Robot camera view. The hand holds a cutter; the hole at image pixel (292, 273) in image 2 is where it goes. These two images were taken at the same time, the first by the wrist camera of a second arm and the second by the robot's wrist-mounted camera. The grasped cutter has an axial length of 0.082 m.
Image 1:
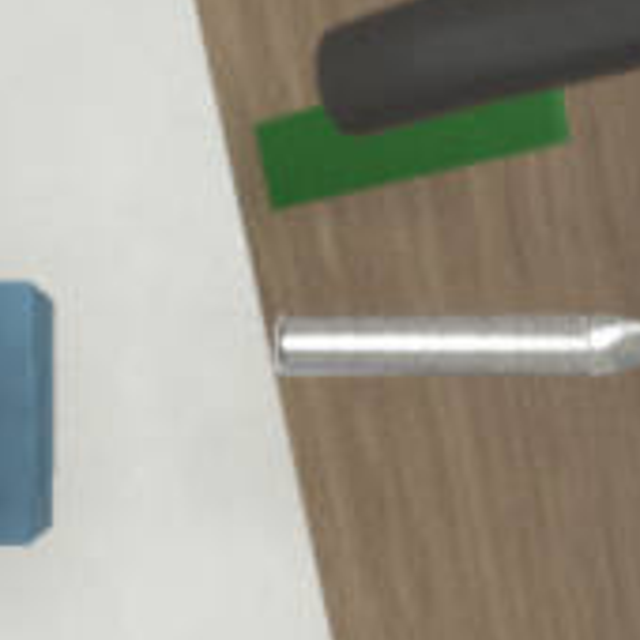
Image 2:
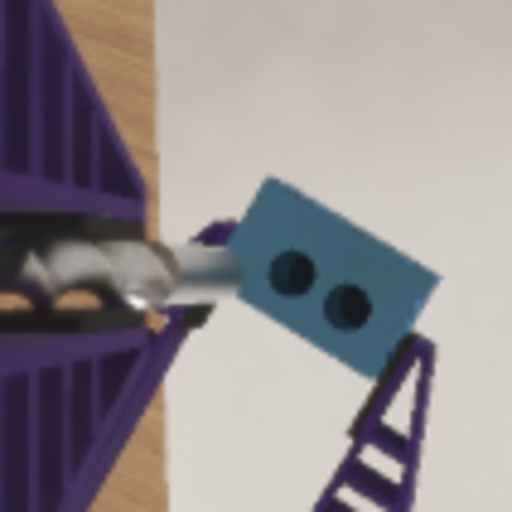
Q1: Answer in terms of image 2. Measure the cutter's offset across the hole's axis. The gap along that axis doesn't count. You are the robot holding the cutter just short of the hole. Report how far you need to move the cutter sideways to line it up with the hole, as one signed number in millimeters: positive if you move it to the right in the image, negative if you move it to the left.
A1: +5 mm
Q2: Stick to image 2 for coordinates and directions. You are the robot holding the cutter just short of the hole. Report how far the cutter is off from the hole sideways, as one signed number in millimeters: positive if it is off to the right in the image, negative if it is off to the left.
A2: -5 mm
